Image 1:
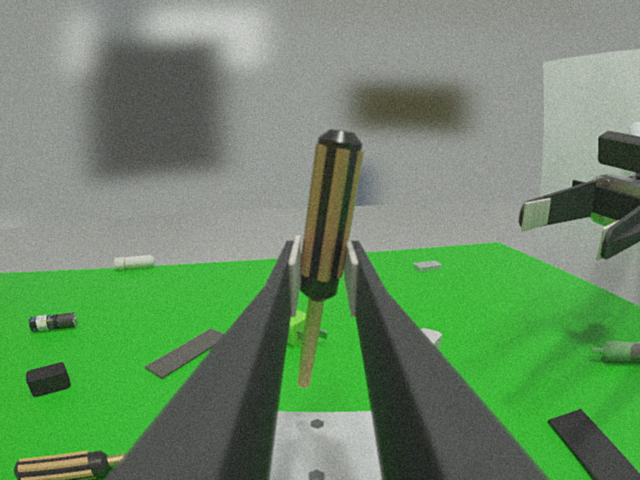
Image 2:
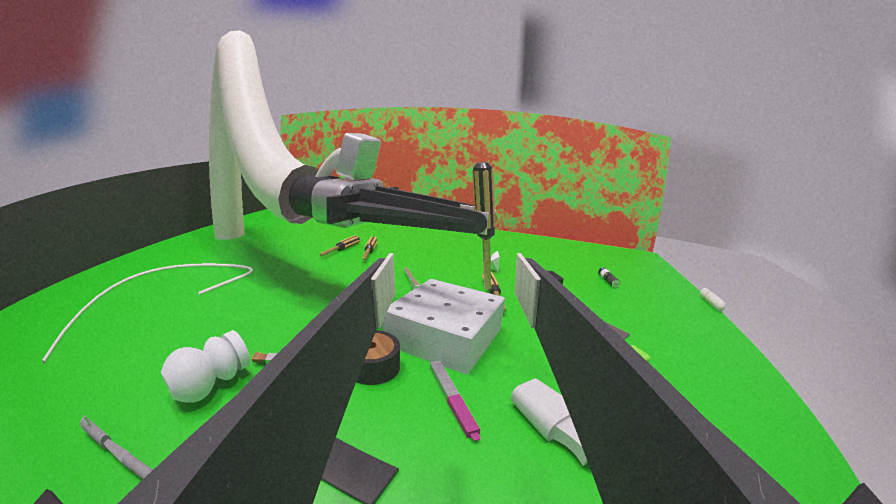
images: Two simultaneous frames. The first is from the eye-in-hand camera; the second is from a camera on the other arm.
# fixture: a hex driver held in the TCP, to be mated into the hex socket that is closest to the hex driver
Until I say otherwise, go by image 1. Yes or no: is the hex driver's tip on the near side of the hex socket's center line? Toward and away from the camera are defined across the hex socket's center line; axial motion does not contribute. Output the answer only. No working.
no
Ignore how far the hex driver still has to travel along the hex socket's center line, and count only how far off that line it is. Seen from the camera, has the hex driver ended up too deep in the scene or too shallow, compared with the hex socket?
Too deep
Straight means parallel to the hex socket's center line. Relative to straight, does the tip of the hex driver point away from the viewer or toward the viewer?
away
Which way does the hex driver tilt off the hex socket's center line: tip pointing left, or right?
left
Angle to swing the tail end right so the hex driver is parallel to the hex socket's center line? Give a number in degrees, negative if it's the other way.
-8
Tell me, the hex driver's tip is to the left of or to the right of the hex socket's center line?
left
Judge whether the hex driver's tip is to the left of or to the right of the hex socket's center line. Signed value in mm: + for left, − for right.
5.5
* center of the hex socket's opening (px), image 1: [317, 423]
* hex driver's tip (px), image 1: [303, 383]
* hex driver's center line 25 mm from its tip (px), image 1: [310, 337]
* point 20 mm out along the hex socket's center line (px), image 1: [316, 390]
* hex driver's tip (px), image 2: [487, 288]
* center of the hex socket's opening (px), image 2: [479, 313]
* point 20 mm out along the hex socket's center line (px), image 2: [482, 291]
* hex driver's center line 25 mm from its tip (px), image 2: [486, 259]
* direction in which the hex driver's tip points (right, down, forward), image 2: [0.08, 0.92, 0.39]
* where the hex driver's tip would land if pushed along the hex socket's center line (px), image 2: [485, 311]
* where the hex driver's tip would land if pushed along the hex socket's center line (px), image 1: [304, 419]
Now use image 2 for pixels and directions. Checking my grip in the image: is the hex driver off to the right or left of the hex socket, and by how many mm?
Right, 4.3 mm
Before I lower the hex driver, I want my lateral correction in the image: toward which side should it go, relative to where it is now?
The left.
